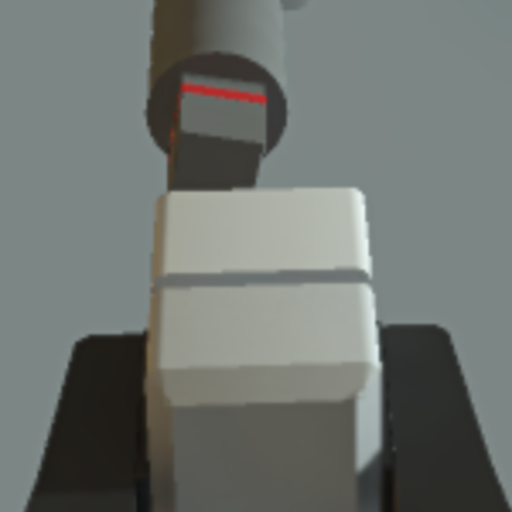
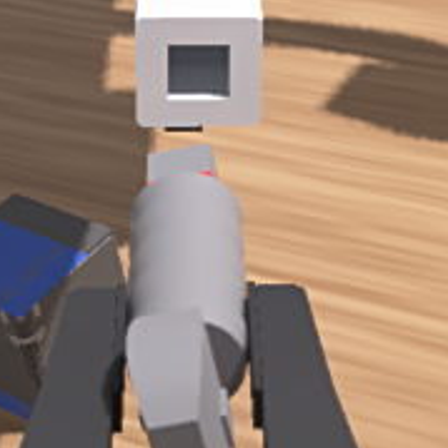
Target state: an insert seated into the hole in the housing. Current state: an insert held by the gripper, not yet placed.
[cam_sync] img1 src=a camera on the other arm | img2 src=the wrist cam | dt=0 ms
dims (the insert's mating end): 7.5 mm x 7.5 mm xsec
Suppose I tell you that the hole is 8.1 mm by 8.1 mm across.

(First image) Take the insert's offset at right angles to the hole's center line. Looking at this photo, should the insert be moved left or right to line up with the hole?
It should be moved right.
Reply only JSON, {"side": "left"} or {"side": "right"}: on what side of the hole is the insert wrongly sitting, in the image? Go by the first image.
{"side": "left"}
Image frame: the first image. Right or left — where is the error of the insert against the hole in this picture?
Left
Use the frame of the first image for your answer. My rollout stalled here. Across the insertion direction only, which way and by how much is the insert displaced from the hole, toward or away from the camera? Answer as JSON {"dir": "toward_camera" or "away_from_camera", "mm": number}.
{"dir": "away_from_camera", "mm": 1.8}
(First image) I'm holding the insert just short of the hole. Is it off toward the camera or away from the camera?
It's off away from the camera.
